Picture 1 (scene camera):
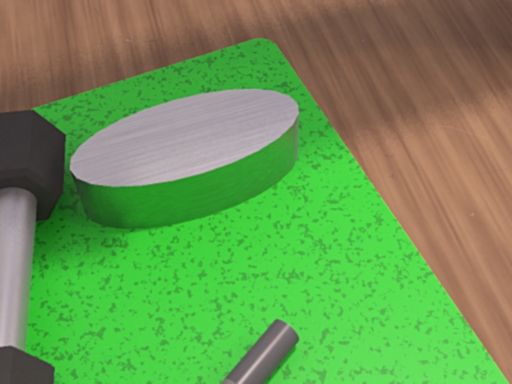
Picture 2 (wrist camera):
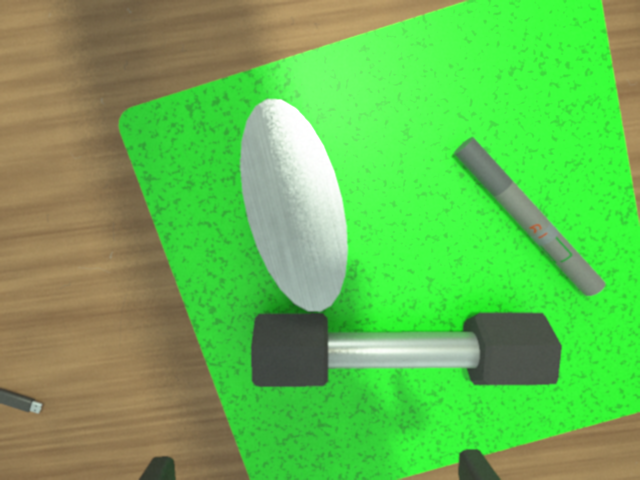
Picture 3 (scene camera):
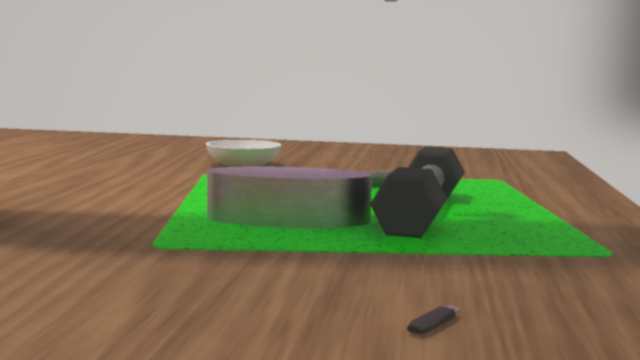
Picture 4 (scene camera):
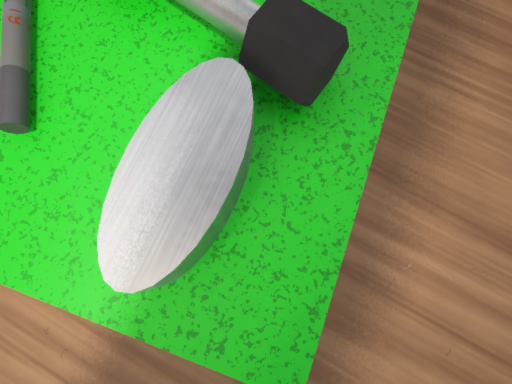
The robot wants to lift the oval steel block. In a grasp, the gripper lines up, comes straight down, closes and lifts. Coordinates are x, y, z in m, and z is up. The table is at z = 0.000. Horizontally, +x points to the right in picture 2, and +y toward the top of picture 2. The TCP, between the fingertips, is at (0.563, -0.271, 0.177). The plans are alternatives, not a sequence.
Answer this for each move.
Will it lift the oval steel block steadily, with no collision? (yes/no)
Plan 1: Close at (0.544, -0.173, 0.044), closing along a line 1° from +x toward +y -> no
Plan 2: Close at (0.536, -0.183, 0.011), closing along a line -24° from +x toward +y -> no
